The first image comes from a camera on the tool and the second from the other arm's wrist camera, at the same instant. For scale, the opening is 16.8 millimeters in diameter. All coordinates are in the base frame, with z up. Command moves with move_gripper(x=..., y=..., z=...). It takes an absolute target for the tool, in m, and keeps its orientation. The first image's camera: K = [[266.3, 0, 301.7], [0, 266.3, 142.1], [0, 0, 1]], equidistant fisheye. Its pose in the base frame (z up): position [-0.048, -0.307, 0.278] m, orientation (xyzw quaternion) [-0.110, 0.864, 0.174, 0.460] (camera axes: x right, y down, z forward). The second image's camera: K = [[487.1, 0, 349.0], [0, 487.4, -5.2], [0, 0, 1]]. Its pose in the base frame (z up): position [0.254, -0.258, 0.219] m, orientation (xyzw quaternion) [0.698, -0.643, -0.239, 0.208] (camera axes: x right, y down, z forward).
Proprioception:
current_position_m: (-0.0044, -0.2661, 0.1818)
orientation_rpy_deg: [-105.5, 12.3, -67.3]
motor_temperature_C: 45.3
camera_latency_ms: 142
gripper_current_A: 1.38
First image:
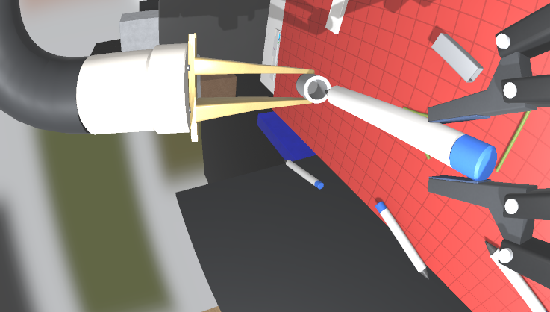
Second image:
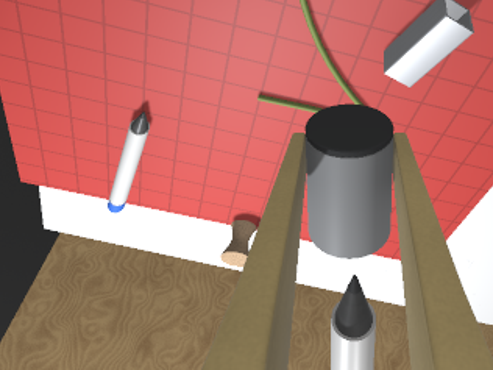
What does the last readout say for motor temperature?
45.3 C

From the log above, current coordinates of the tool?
(-0.0044, -0.2661, 0.1818)

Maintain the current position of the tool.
move_gripper(x=-0.0044, y=-0.2661, z=0.1818)
